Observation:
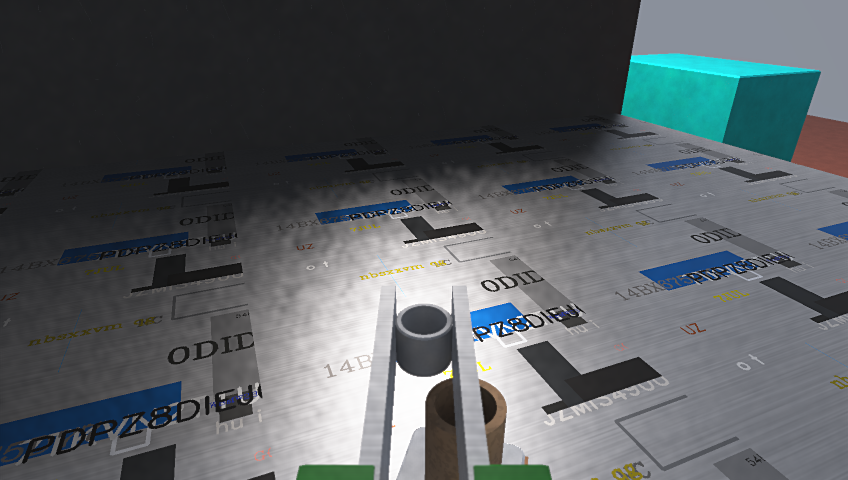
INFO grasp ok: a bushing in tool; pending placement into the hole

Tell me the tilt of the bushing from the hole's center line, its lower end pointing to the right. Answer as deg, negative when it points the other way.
0
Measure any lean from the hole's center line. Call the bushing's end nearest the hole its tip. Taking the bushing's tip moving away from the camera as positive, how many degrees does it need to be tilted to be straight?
-4°
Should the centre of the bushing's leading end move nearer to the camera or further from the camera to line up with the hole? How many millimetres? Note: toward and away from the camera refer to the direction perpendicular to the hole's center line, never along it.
12 mm nearer
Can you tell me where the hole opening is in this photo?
(465, 404)
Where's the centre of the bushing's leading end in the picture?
(423, 357)
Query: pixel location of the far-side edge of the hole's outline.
(465, 382)
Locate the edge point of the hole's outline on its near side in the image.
(466, 428)
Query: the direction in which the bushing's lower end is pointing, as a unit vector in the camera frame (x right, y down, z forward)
[0.00, 0.87, 0.50]
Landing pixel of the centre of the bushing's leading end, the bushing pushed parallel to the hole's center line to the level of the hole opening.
(423, 375)
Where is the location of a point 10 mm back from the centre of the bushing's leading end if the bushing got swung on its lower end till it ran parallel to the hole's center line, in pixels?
(423, 330)
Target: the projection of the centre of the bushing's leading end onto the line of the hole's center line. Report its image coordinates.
(466, 385)
